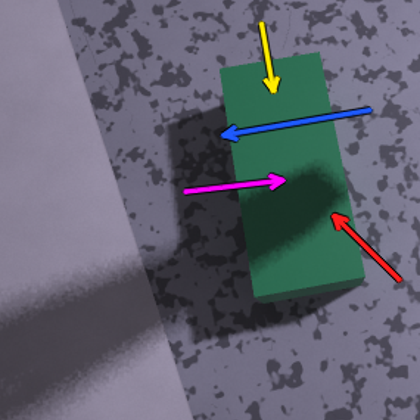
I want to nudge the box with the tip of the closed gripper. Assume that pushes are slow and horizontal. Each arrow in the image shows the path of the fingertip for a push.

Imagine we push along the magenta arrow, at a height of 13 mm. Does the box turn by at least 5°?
No.
